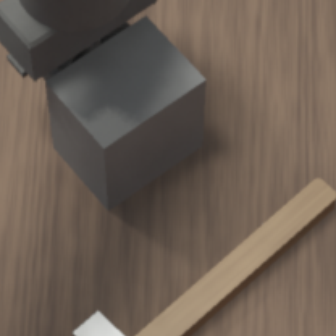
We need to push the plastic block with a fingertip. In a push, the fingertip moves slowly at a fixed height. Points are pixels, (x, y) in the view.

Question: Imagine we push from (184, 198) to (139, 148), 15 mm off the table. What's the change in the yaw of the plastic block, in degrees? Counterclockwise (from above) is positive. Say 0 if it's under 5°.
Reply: 0
